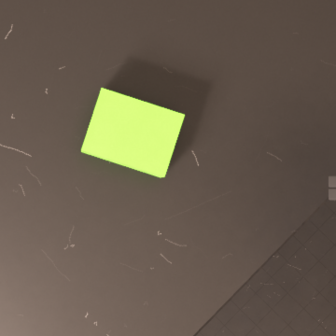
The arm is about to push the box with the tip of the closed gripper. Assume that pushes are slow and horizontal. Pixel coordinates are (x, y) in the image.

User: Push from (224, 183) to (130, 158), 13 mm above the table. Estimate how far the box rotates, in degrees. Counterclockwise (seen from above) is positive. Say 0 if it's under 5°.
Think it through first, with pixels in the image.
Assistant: In the image, it goes mostly left.
The center of mass is at (131, 133).
The push's line passes below the center of mass.
Pushing left, below the center of mass, turns it clockwise.
Answer: -26
